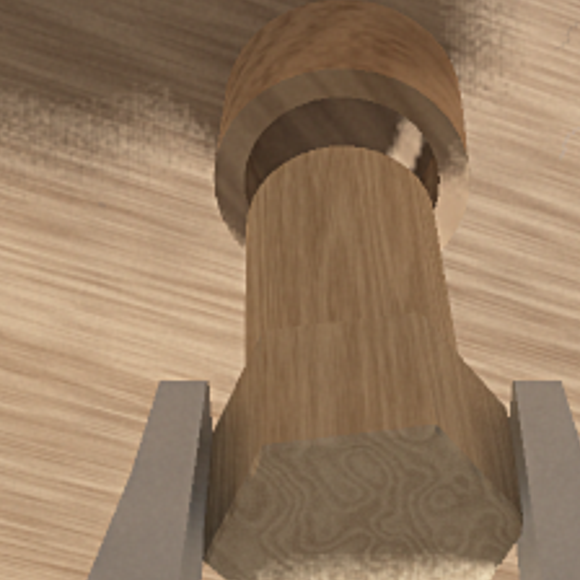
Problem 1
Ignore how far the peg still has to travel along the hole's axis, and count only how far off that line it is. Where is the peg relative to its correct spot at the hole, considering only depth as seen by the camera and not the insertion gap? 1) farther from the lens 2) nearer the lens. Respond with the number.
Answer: 2
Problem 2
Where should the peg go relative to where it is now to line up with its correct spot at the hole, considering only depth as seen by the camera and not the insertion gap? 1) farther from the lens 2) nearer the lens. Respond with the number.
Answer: 1
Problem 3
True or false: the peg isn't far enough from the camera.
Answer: True
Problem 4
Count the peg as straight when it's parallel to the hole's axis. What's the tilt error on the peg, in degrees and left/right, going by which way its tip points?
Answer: 3° left
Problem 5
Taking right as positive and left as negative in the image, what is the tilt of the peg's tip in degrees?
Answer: -3°
